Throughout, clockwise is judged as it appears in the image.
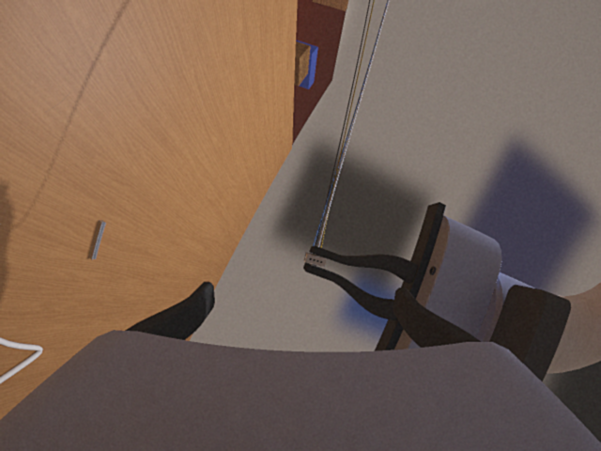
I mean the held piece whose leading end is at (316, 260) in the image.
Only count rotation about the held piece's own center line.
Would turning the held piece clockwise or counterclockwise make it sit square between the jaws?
Clockwise
